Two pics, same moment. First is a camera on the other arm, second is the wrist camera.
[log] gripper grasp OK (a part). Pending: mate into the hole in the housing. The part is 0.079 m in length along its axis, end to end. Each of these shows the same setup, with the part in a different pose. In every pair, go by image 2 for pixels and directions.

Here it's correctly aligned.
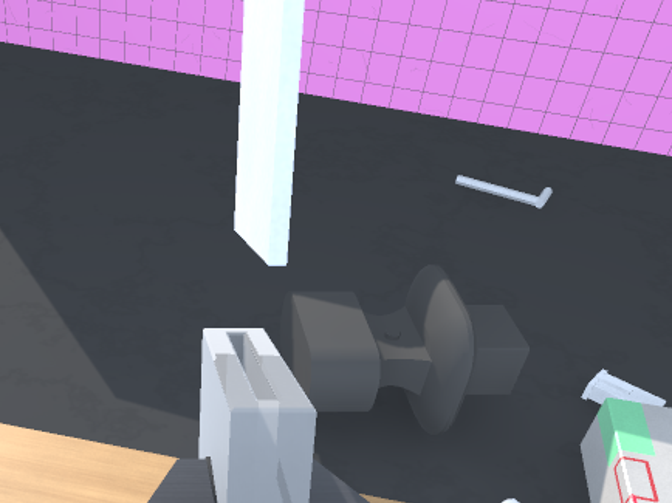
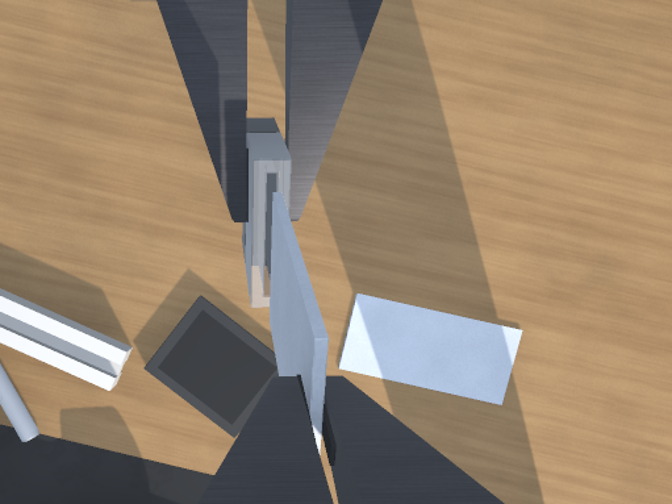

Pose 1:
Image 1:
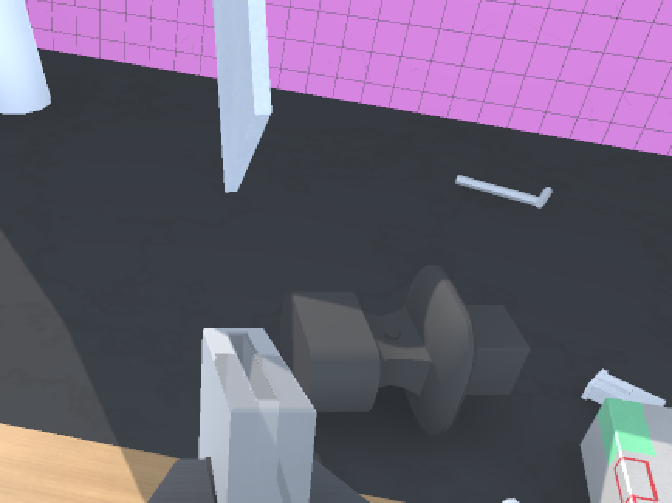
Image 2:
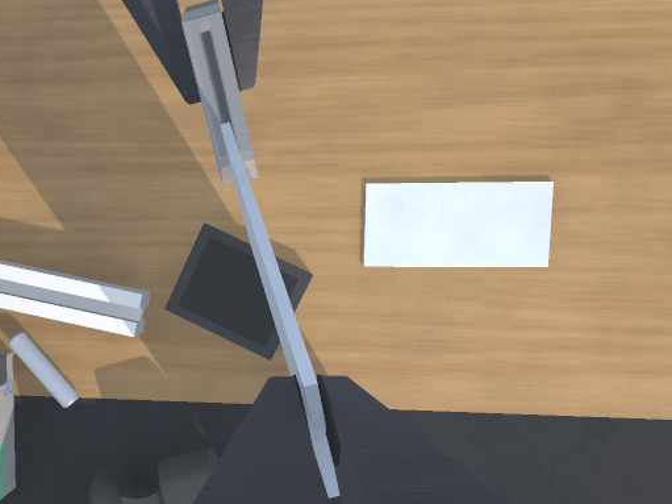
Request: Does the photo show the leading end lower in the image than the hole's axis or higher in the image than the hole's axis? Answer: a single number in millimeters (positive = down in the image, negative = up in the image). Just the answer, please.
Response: +15

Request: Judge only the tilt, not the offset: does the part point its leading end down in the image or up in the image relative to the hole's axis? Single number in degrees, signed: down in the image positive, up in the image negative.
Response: -18

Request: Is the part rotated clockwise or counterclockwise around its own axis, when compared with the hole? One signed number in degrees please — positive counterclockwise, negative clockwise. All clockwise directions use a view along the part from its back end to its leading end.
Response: +1
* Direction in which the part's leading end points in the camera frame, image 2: [-0.16, -0.73, 0.67]
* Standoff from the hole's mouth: 28 mm

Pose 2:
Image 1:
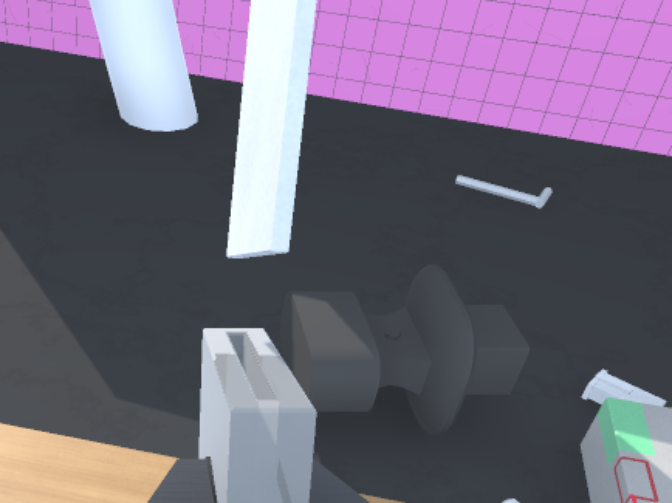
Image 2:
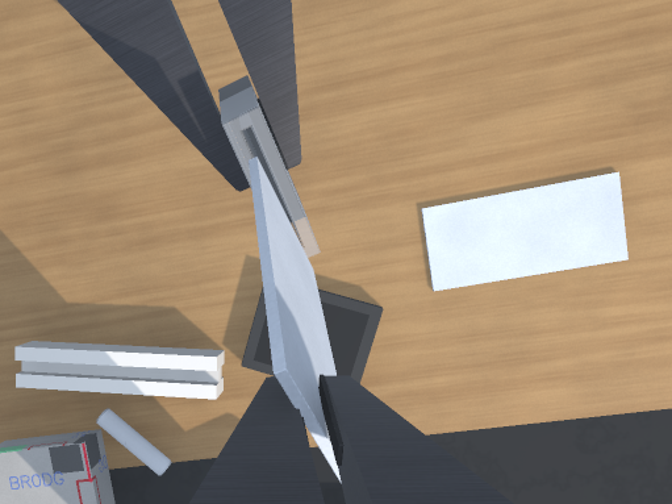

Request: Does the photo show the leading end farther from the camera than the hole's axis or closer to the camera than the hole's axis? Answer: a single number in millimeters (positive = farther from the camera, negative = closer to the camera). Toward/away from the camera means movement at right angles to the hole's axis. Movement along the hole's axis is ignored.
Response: +3

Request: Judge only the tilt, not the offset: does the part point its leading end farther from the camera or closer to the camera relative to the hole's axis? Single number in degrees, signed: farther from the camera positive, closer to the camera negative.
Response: -10

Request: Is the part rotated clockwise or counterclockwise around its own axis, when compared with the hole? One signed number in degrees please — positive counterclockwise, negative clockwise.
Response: +2
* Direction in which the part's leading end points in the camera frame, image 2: [-0.01, -0.64, 0.77]
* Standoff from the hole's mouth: 15 mm

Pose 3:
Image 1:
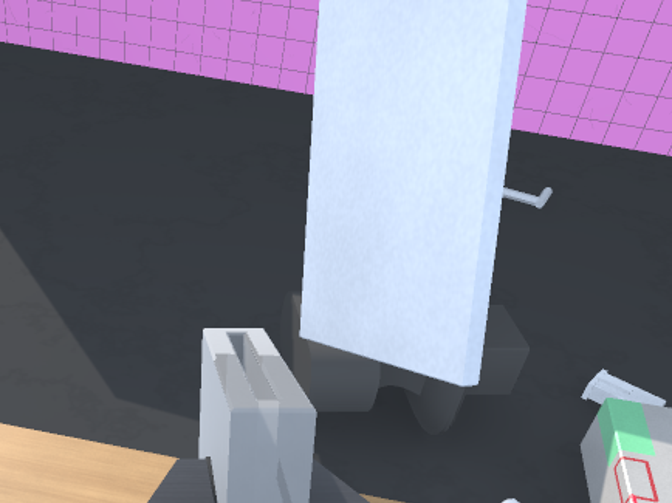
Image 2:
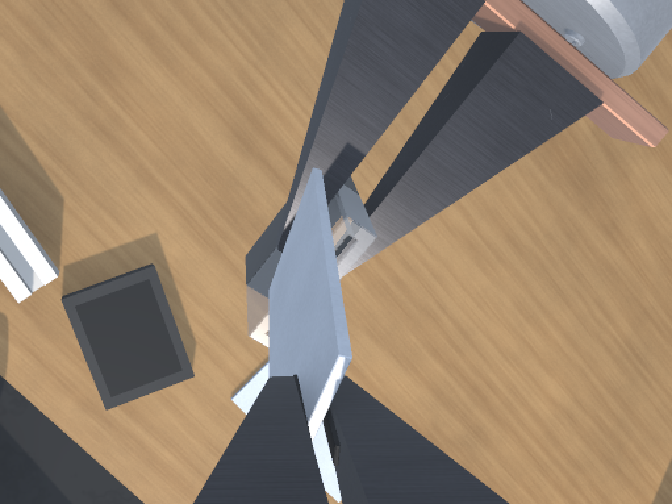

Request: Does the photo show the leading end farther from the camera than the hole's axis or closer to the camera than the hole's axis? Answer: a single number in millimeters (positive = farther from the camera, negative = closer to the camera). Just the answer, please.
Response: -19

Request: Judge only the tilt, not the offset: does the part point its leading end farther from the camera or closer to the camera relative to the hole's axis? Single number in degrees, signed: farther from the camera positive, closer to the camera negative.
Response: -3

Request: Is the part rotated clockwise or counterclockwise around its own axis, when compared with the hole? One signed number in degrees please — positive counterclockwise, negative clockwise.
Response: +19
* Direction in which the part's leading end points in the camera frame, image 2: [0.06, -0.58, 0.81]
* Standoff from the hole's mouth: 4 mm
